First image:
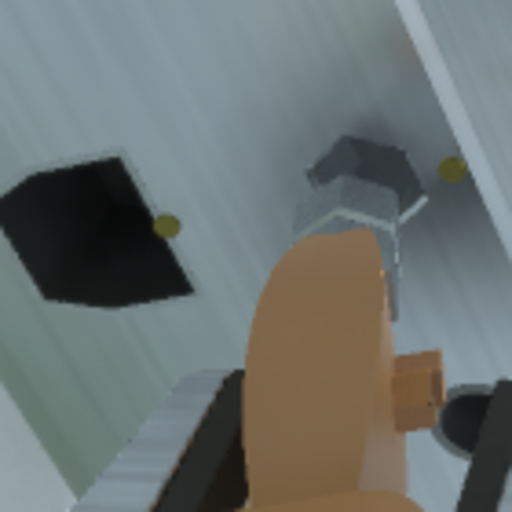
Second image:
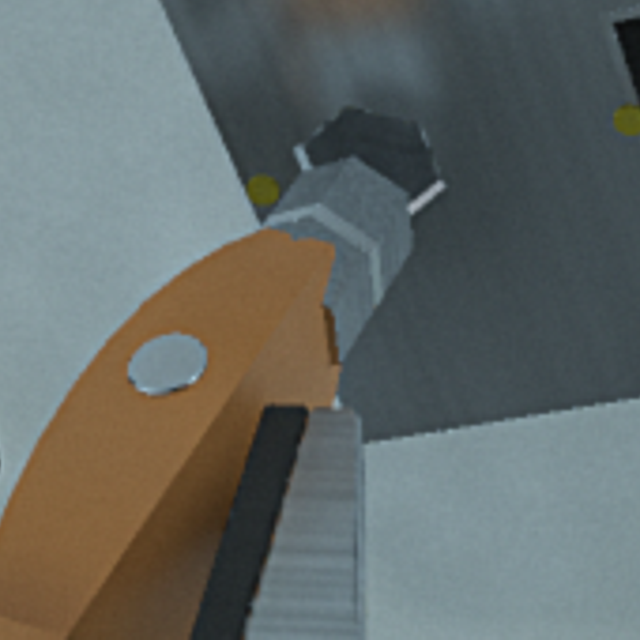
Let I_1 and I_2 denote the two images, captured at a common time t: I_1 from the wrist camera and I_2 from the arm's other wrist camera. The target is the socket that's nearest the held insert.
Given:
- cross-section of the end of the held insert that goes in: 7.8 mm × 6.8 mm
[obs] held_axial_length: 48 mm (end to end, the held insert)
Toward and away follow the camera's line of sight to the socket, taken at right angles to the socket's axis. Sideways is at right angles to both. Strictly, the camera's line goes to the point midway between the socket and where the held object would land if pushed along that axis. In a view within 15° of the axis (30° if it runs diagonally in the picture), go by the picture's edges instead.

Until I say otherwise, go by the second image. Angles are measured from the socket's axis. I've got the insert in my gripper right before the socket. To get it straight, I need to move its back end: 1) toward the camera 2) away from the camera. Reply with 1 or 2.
1
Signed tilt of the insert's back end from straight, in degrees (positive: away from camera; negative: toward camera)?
+7°
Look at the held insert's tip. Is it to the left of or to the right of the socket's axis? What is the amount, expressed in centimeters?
Right, 0.01 cm
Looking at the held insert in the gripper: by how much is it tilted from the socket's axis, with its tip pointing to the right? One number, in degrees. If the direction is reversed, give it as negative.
+14
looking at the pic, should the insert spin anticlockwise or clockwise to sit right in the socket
anticlockwise
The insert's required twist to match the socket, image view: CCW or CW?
CCW
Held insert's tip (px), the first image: (349, 216)
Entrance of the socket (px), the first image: (366, 185)
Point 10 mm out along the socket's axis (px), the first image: (319, 278)
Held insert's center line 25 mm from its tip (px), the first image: (324, 479)
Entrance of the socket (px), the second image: (370, 167)
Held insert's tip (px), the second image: (359, 206)
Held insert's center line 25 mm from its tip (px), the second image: (122, 556)
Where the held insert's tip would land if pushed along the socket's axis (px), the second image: (371, 167)
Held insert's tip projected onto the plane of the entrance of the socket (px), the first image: (365, 185)
